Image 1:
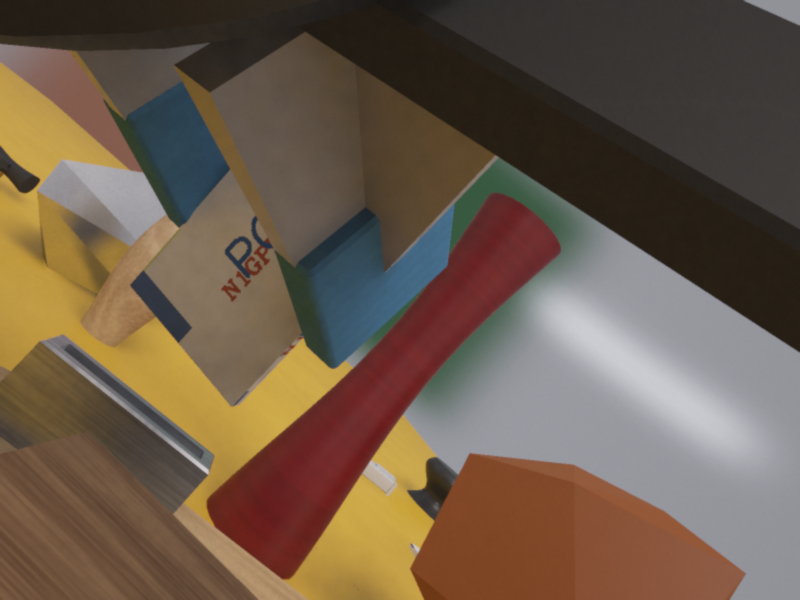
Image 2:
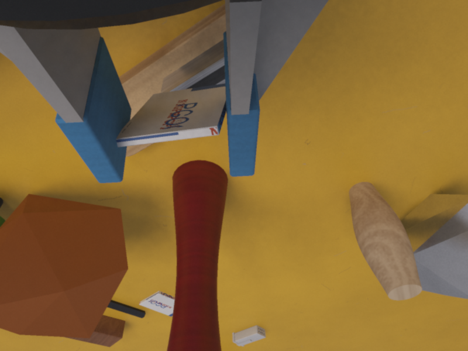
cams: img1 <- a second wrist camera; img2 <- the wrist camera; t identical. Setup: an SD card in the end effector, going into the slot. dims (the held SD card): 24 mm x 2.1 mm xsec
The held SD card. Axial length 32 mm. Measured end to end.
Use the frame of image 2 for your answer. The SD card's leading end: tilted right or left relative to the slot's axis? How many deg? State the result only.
9.2° right
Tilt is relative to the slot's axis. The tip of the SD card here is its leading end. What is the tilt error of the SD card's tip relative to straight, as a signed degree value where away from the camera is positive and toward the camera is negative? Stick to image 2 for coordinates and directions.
+11.5°
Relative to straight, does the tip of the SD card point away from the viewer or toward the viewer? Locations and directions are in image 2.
away
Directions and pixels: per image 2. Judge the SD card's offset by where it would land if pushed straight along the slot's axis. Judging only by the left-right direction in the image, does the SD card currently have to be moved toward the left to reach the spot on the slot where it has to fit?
No
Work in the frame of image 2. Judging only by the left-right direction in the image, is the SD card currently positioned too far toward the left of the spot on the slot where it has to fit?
Yes
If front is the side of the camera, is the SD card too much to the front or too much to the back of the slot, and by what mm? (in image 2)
Too much to the front, 4 mm.
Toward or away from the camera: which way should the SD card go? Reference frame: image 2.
Away from the camera
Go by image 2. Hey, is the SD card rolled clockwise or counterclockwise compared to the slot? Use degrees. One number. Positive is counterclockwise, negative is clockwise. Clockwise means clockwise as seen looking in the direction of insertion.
-22.0
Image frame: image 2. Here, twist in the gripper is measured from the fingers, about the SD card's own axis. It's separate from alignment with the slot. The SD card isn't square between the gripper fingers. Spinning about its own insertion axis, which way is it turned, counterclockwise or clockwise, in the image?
counterclockwise
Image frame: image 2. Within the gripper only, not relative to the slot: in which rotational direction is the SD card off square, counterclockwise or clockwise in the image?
Counterclockwise
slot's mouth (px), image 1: (135, 401)
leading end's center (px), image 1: (183, 344)
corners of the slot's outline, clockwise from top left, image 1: (59, 346), (69, 343), (204, 451), (200, 459)
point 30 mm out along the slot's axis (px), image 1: (270, 255)
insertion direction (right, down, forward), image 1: [-0.66, 0.74, -0.09]
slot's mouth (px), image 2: (203, 85)
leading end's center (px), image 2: (192, 91)
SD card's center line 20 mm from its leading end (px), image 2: (177, 116)
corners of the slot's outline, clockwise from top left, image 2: (168, 99), (233, 59), (239, 69), (176, 108)
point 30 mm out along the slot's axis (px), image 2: (201, 141)
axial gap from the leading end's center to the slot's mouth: 12 mm
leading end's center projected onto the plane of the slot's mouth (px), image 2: (194, 72)
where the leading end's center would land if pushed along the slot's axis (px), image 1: (124, 408)
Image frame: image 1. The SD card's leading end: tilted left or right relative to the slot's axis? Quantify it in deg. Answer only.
0.4° right
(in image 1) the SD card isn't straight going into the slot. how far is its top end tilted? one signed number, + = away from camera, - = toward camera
-14.7°
